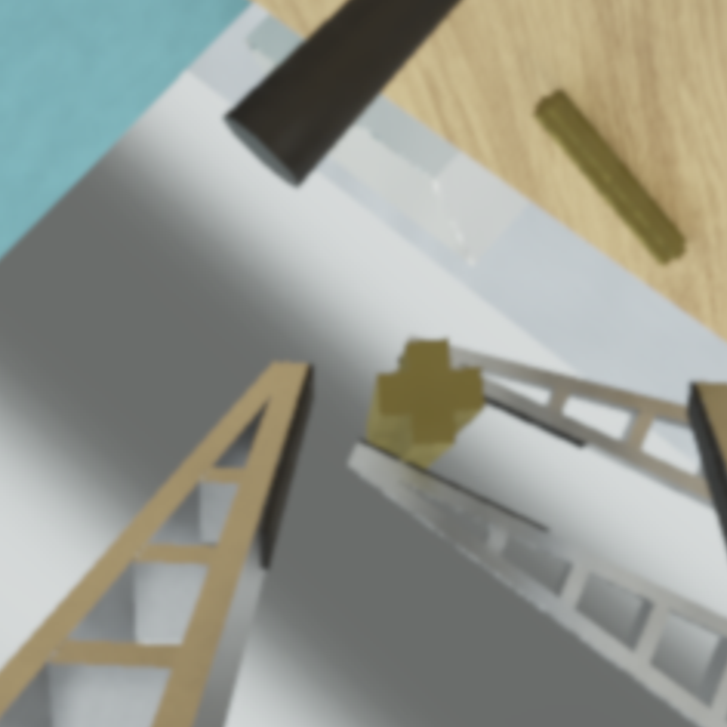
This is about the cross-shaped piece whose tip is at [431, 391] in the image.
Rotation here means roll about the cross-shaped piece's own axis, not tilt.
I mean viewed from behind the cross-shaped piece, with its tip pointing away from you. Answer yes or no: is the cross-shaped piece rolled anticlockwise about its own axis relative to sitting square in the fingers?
No
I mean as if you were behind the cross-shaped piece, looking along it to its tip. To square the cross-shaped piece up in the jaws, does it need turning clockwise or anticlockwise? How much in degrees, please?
Anticlockwise, 29°
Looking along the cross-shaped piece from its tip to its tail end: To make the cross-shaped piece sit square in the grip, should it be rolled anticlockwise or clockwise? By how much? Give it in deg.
Clockwise, 29°
